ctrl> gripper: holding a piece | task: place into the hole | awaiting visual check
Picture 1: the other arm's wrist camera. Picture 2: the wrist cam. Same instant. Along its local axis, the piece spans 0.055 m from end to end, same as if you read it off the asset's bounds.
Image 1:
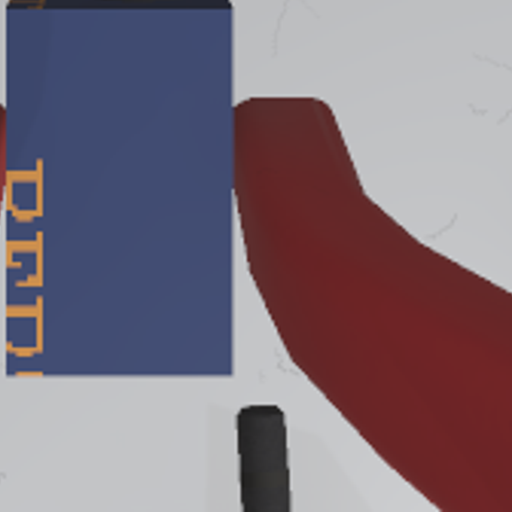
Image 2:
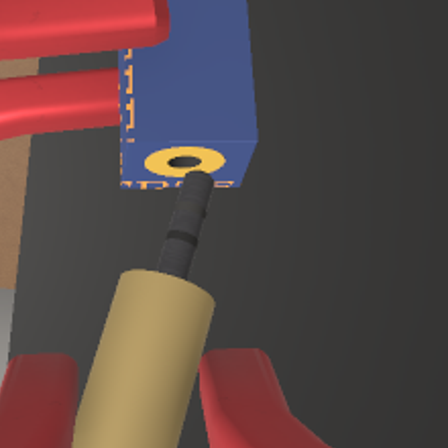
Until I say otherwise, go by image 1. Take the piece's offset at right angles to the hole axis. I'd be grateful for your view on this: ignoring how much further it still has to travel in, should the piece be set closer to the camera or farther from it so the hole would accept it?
closer
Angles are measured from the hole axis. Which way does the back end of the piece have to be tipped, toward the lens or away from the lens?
Away from the lens
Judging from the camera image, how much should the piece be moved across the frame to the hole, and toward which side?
8.8 mm toward the left
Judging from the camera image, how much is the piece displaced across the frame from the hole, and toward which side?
8.8 mm toward the right
